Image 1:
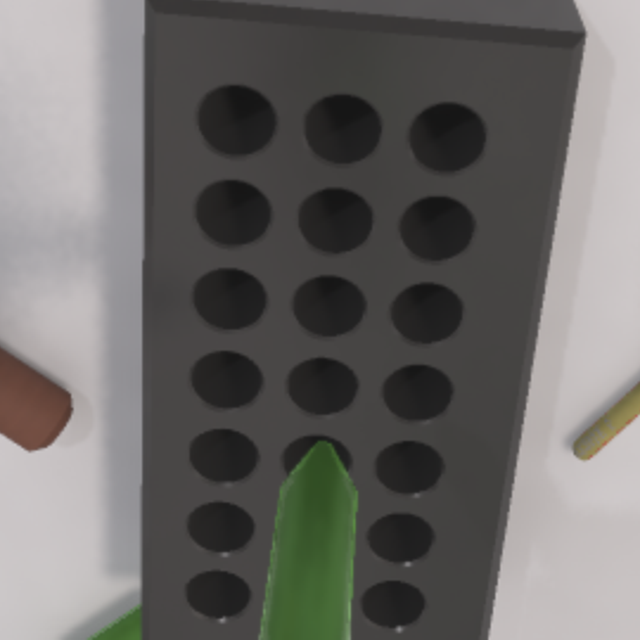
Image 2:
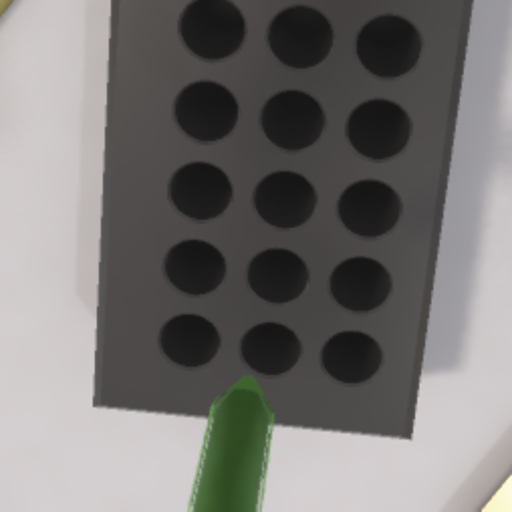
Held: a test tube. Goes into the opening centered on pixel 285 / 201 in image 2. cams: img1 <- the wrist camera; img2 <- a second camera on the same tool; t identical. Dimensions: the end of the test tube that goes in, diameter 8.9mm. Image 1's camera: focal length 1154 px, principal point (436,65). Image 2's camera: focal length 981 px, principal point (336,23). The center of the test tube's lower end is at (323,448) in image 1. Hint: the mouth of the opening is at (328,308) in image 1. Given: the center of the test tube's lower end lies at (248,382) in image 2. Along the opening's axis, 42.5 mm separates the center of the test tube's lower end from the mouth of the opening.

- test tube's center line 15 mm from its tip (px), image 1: (313,542)
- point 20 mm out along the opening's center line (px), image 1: (319,389)
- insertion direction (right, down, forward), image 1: [-0.02, -0.38, 0.92]
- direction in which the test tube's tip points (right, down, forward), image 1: [-0.02, -0.39, 0.92]
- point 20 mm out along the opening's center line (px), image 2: (276,252)
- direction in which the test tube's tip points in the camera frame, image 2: [0.02, -0.25, 0.97]
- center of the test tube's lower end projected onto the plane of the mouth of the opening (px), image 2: (273,245)
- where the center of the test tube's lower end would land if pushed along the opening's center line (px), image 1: (341,260)
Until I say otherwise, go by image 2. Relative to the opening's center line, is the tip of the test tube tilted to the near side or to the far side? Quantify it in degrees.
0°
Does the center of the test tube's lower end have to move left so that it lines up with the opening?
no
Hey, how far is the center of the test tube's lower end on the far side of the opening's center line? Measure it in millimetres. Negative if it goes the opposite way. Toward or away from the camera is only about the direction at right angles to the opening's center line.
9.2
